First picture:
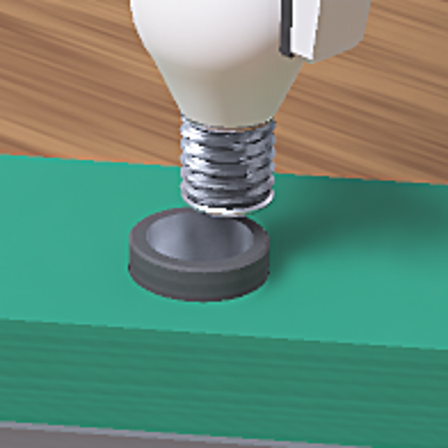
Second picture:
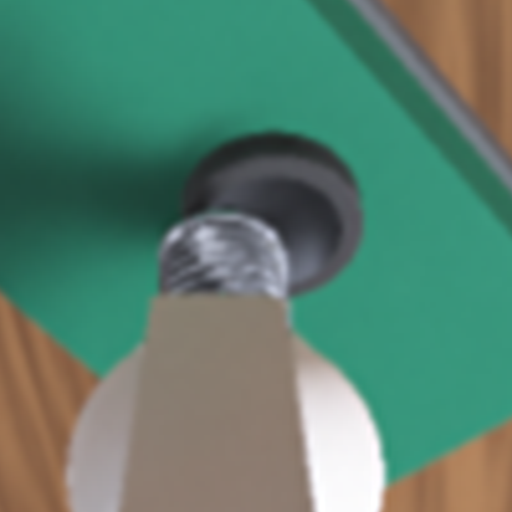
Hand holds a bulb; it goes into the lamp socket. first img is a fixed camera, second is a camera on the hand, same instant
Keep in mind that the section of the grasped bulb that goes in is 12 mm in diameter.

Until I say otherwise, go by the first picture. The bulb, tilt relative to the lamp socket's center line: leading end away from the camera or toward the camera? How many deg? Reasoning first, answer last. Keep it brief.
If it were straight, the bulb would be seen about 64° from end-on
It's seen about 65° from end-on
Its back end leans 65 - 64 = 1° away from the camera, so its leading end points toward the camera
=> toward, 1°
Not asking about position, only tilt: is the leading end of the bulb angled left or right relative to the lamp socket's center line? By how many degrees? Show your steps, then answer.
Leading end at (227, 198)
20 mm back along its center line: (229, 45)
If it were straight, that would be at (232, 46)
The difference has a component of 3.1 px left
At about 8.27 px/mm, that's 3.1 / 8.27 = 0.4 mm
Its back end leans asin(0.4 / 20) = 1° that way, so its leading end points right
=> right, 1°
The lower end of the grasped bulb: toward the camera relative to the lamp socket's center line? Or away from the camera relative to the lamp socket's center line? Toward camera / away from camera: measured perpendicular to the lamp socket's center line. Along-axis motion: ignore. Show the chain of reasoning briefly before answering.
The first picture: leading end at (227, 198), lamp socket at (199, 236)
The second picture: leading end at (222, 258), lamp socket at (272, 233)
Let g be the gap along the axis, d the offset away from the first picture's camera, and s the offset to the right in the first picture
s ≈ 3.3 mm
In the first picture it looks 4.9 mm out along the axis: 0.89 g + 0.45 d = 4.9
In the second picture it looks -4.9 mm across the axis (right is positive): -0.78 d - 0.63 s = -4.9
Solving: g = 3.7 mm, d = 3.6 mm
=> away
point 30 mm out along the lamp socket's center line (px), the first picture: (205, 6)
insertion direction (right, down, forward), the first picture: [-0.04, 0.80, 0.60]
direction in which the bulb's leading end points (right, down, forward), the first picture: [-0.03, 0.81, 0.58]
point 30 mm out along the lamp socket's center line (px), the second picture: (288, 468)
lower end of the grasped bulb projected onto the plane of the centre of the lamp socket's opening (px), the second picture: (221, 234)
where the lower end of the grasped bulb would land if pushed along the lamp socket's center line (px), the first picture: (226, 224)
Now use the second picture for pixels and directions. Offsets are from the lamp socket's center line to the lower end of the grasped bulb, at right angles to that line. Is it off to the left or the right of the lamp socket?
left
